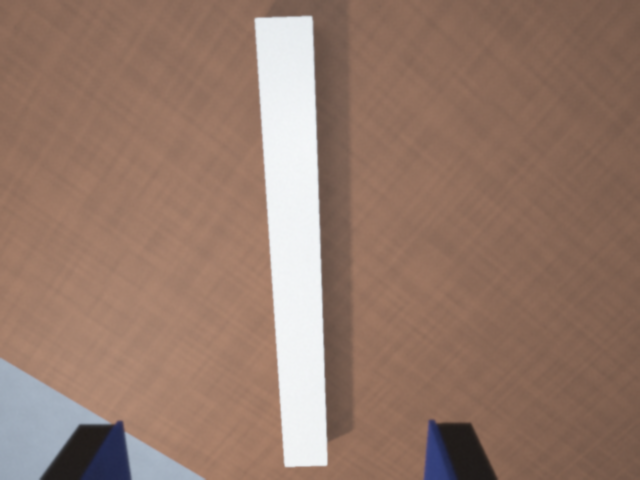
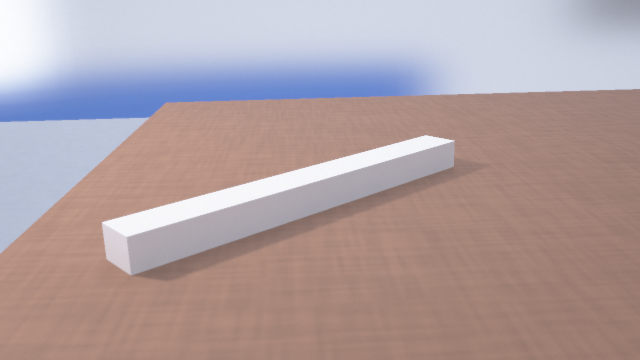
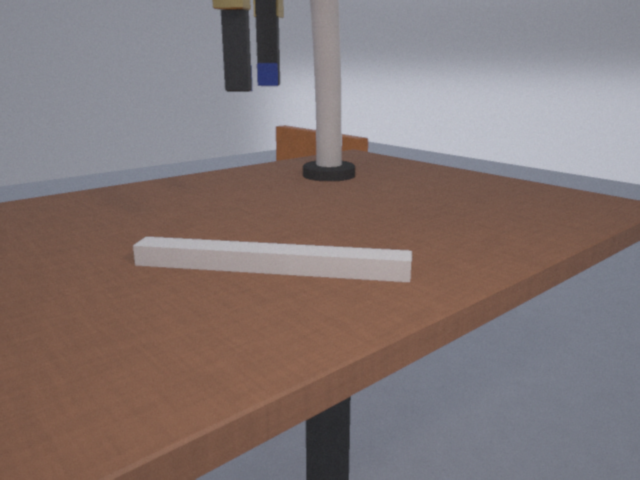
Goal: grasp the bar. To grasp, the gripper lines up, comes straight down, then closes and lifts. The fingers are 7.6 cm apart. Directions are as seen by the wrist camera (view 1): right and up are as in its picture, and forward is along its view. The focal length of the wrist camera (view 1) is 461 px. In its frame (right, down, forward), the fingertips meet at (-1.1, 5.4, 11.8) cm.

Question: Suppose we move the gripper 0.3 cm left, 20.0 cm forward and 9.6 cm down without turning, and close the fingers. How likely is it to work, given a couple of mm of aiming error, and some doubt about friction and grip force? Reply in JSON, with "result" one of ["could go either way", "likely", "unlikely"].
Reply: {"result": "could go either way"}
